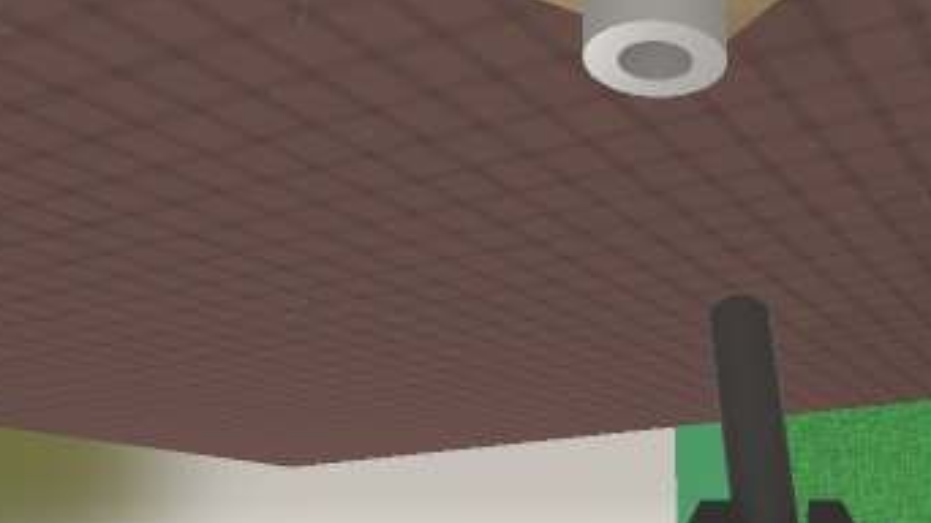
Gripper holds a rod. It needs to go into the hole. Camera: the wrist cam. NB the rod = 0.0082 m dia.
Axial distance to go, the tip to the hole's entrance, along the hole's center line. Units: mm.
24.0 mm
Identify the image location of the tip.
x=737, y=302
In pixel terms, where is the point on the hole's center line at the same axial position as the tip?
x=657, y=258
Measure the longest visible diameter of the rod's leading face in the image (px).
45 px
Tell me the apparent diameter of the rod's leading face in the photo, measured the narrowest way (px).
13 px
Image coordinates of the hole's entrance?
x=655, y=61
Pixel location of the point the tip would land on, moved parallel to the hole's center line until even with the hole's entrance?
x=733, y=128
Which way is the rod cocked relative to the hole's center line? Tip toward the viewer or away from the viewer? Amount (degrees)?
away, 1°
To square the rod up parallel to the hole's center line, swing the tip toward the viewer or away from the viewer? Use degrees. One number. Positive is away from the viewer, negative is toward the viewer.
-1
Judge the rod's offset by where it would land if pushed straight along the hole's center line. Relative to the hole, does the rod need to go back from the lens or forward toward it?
Forward toward the lens, 16.9 mm.
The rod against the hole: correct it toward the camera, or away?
toward the camera
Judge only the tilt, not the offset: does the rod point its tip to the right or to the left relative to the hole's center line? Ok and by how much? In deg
left, 6°
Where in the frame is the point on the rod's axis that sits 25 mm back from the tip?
x=762, y=493
